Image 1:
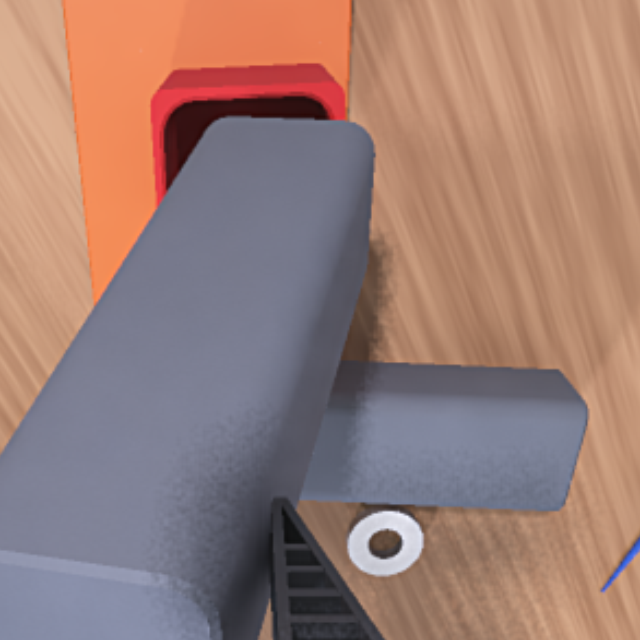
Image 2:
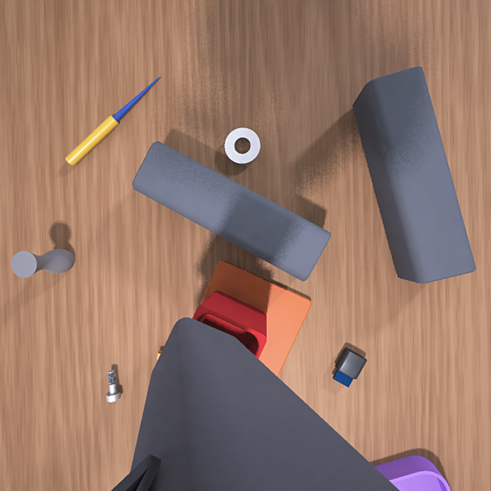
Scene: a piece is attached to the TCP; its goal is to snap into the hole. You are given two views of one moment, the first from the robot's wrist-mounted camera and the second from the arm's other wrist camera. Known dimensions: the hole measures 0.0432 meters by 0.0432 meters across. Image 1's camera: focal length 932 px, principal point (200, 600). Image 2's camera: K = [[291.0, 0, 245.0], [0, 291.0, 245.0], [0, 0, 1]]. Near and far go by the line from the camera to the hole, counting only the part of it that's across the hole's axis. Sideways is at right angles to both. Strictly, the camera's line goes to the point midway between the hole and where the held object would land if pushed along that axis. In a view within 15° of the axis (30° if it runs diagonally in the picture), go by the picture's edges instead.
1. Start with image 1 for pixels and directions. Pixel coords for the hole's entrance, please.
(248, 191)
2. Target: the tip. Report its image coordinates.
(287, 204)
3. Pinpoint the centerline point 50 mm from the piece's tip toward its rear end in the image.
(240, 312)
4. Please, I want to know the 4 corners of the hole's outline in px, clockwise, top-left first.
(161, 102), (334, 94), (328, 273), (171, 278)
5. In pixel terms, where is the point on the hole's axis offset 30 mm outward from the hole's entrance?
(248, 215)
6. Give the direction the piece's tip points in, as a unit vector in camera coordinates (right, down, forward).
[0.26, -0.72, 0.64]
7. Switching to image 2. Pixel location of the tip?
(196, 360)
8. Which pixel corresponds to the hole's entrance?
(217, 355)
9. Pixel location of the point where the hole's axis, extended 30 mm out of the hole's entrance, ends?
(208, 376)
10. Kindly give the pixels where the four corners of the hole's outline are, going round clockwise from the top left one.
(200, 310), (262, 339), (234, 400), (173, 370)
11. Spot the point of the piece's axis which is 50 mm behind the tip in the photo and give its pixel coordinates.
(207, 394)
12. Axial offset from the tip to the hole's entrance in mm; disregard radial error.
19.4 mm
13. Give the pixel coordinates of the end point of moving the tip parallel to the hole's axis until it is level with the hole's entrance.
(204, 348)
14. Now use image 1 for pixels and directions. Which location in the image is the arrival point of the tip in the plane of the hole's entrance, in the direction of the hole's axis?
(285, 189)
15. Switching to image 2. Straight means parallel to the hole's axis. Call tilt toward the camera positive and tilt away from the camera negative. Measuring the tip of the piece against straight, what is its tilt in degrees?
-15°
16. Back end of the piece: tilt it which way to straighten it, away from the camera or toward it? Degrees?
Away from the camera, 15°
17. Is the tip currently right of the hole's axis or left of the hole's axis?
left
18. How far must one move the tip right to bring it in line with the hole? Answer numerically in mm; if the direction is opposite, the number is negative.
9.6
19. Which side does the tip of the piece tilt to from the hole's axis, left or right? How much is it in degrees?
left, 13°
